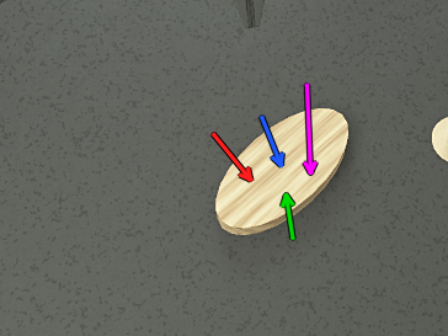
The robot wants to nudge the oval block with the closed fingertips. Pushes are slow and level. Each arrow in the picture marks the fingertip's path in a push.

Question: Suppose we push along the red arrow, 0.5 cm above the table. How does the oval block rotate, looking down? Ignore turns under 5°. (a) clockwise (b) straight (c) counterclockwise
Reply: c
